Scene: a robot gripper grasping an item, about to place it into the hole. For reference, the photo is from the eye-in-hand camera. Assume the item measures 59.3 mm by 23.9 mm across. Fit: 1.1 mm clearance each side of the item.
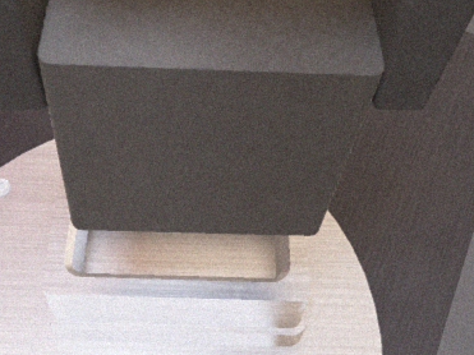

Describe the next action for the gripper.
Tilt the item's back end 2 degrees left, pivoting on its bottom. Shift the item 5.1 mm left and 7.6 mm away from the camera. Then push it straight in.
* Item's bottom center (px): (197, 187)
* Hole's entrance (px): (178, 229)
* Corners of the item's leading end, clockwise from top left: (82, 142), (311, 149), (320, 236), (70, 230)
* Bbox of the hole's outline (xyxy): [69, 187, 284, 275]
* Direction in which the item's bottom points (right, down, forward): [-0.06, 0.65, 0.76]
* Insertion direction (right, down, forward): [-0.02, 0.64, 0.77]
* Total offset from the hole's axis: 9.1 mm
